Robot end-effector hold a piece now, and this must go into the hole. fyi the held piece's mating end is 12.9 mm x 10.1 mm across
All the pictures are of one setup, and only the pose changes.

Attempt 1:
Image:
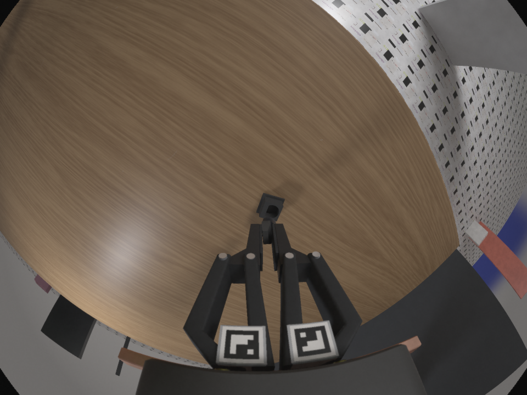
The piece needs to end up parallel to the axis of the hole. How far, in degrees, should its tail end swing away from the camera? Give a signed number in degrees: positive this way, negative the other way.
19
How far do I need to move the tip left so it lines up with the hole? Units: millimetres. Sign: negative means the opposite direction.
-3.9
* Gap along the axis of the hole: 15.9 mm

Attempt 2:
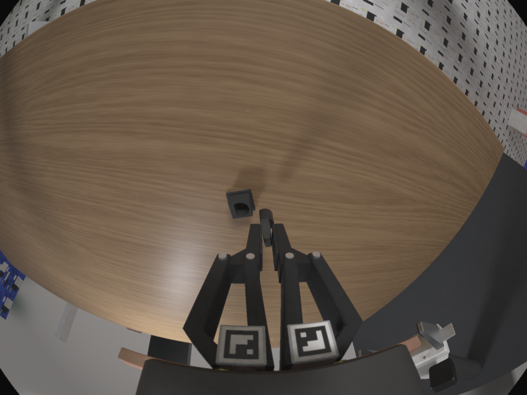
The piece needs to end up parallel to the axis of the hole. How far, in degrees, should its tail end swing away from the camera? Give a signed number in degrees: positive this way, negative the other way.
-4
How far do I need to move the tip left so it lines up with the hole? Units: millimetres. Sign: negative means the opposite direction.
18.8
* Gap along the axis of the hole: 3.0 mm

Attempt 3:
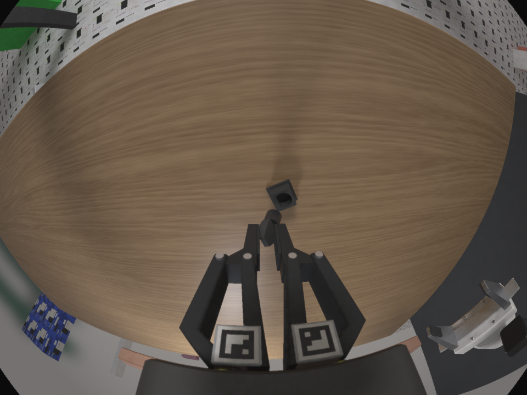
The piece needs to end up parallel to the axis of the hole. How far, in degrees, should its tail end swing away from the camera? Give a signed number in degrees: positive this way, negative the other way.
-4
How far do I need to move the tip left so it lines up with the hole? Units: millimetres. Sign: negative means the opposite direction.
-9.1
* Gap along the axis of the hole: 6.7 mm

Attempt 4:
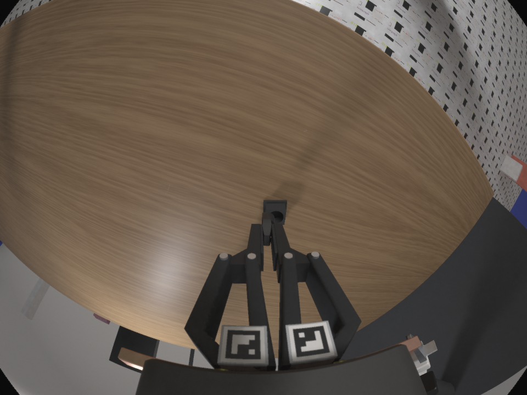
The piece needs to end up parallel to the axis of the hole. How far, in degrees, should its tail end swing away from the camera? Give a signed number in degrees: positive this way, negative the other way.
6
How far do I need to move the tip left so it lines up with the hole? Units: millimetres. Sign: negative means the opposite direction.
-7.5
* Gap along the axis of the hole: 8.2 mm

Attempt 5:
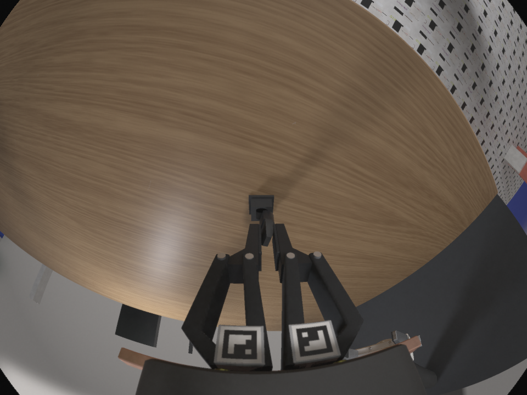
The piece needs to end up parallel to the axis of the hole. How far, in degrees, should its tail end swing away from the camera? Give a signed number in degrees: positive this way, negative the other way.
10
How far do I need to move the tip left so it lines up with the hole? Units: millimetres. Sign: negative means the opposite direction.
3.4
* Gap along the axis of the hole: 2.5 mm

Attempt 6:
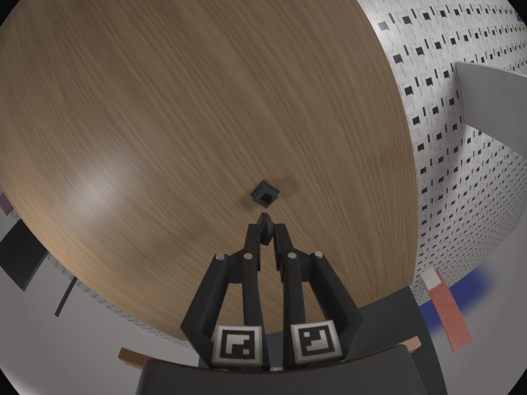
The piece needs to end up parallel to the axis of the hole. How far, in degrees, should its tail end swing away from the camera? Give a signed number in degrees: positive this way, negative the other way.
9
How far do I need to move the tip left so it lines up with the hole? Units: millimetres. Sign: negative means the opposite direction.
-2.1
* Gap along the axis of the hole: 31.2 mm

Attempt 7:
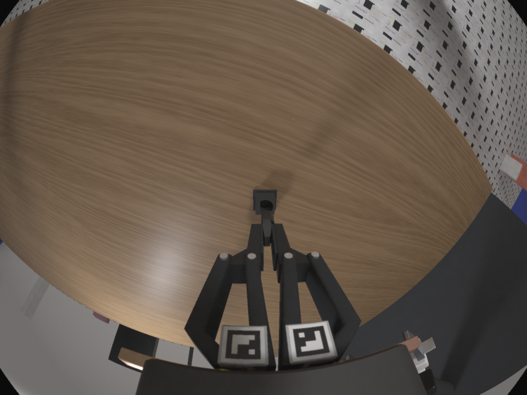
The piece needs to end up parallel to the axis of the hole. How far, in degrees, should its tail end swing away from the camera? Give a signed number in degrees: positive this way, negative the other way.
0
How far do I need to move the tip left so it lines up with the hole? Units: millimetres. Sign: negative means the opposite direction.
0.0
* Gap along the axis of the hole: 13.2 mm

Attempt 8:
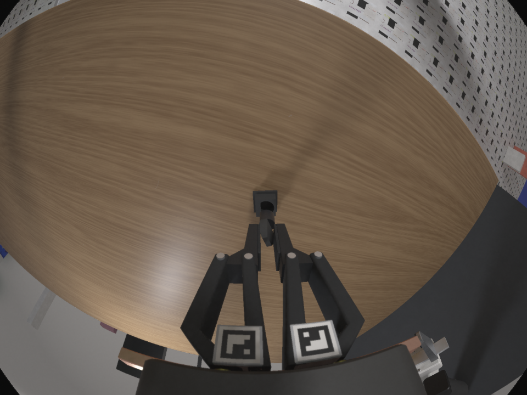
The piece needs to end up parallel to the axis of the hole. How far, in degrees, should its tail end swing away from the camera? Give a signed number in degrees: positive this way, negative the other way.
-4
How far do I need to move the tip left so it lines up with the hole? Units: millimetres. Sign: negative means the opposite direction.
0.0
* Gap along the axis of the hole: 7.1 mm
